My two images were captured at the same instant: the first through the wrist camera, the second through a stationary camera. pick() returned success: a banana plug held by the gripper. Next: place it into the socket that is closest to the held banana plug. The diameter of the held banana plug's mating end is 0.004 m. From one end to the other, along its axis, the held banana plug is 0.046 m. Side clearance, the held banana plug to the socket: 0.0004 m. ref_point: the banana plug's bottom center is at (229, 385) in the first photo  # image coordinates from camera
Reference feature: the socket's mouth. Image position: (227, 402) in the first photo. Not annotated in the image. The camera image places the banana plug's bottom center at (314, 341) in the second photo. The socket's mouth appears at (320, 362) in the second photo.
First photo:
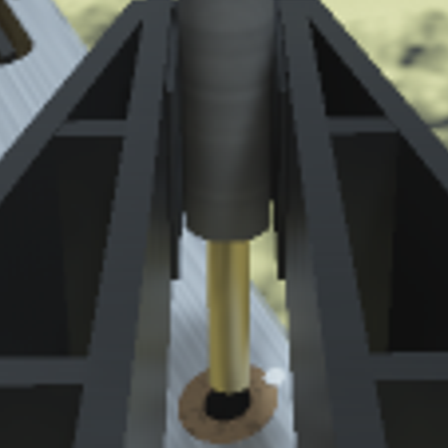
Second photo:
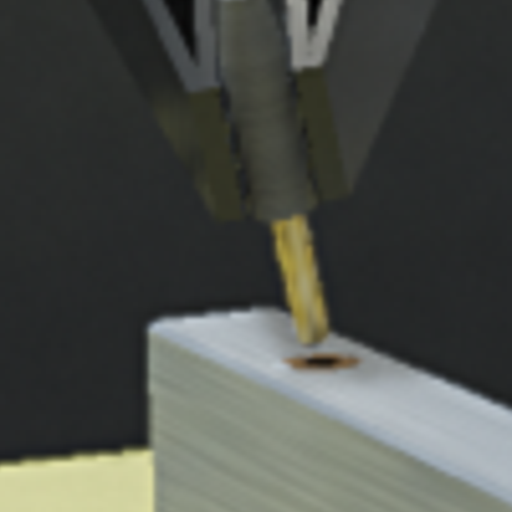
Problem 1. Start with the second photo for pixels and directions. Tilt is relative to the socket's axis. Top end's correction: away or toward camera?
away
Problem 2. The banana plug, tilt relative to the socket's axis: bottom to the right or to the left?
right
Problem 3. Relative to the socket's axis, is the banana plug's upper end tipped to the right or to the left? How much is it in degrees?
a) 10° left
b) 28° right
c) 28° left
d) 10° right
a
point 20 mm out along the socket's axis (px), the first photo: (186, 255)
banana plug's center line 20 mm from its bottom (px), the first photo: (227, 200)
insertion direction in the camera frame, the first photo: [0.16, 0.74, 0.65]
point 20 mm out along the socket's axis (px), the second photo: (317, 200)
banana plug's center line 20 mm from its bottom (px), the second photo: (282, 192)
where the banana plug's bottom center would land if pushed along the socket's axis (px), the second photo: (315, 362)
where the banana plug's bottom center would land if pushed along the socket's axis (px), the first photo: (234, 403)
